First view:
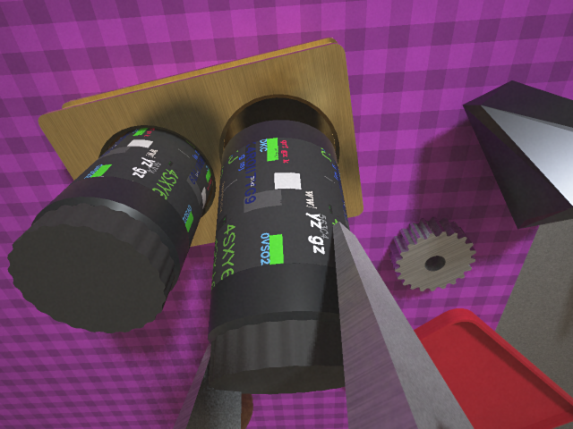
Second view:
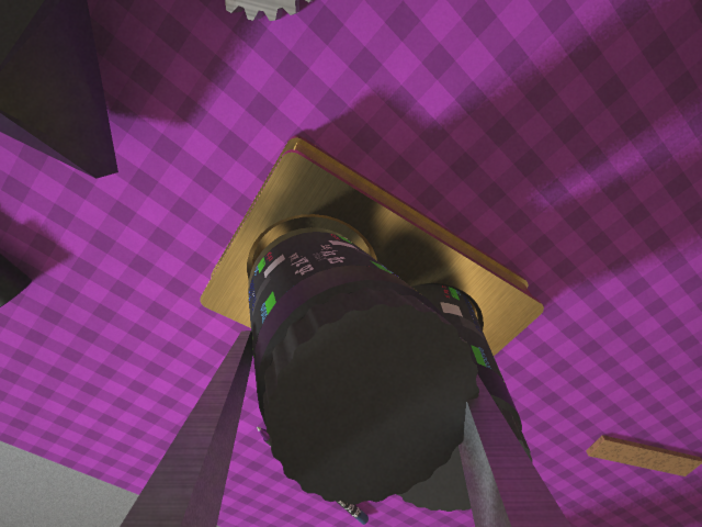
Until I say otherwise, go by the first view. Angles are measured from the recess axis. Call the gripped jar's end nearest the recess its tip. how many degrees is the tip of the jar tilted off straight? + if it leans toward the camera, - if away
+22°
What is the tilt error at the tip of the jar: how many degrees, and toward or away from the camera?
22° toward the camera
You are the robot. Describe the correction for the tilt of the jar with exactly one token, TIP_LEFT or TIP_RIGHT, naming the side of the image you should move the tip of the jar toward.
TIP_RIGHT
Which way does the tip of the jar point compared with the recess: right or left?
Left
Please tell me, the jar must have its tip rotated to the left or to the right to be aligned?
To the right.
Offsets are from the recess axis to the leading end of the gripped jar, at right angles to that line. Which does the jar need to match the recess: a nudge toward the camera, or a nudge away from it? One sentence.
It needs a nudge away from the camera.
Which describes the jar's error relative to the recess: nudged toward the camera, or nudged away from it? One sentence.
It's nudged toward the camera.
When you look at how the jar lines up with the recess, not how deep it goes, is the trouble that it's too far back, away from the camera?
No
